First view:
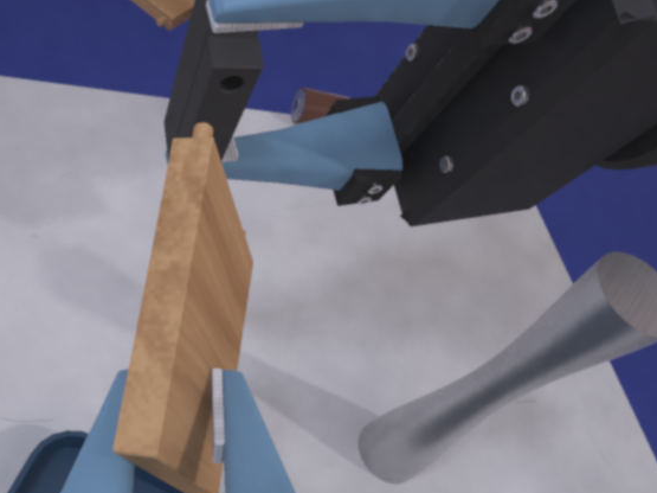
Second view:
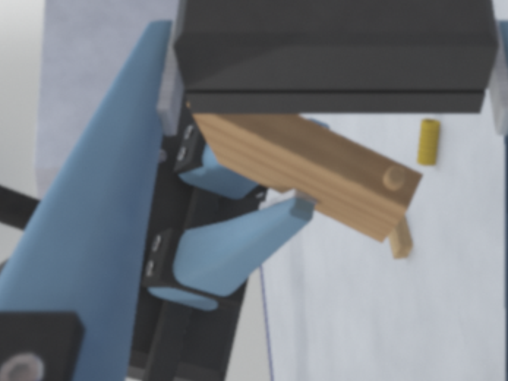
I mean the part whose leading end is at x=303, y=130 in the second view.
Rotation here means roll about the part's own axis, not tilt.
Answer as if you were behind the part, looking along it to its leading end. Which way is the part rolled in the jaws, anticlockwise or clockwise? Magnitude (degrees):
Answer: Anticlockwise, 15°
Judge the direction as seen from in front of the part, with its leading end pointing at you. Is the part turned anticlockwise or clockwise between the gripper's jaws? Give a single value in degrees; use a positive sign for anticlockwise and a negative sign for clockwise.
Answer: -15
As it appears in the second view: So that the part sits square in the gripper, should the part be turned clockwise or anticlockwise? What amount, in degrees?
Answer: Anticlockwise, 15°
